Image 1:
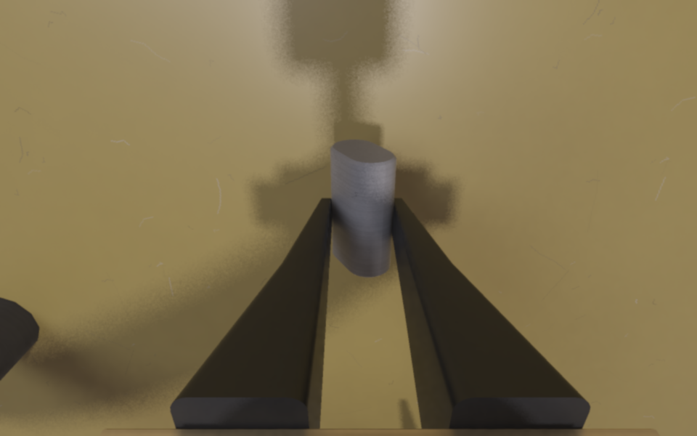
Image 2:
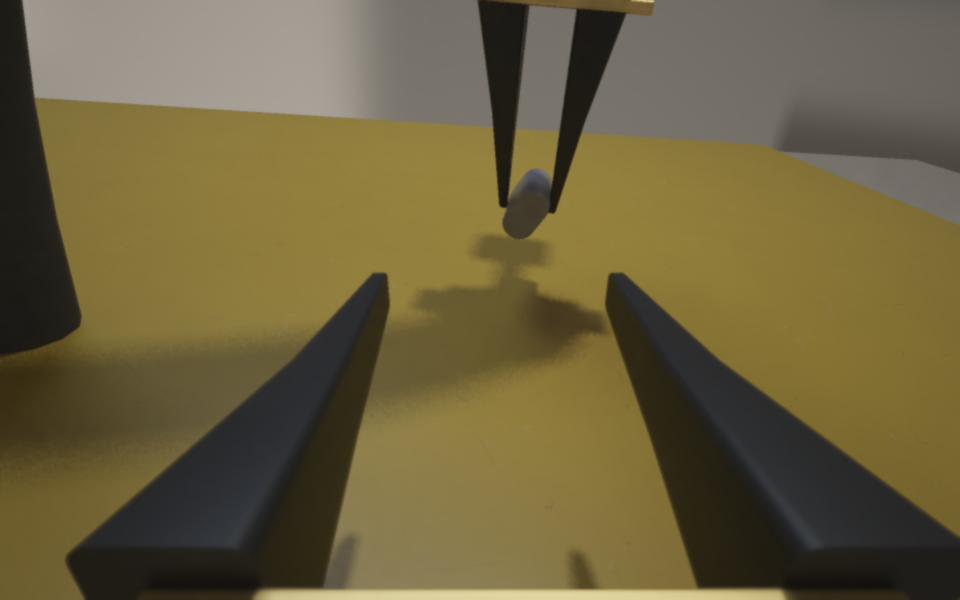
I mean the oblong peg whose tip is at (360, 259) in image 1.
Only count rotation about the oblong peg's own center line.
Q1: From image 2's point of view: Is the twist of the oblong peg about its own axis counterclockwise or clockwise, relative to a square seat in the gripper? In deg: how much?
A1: 31 degrees clockwise

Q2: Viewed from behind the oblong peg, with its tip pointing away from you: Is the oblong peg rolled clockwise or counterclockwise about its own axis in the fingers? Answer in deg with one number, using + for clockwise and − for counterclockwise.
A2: -31

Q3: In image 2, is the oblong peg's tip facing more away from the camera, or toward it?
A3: Toward
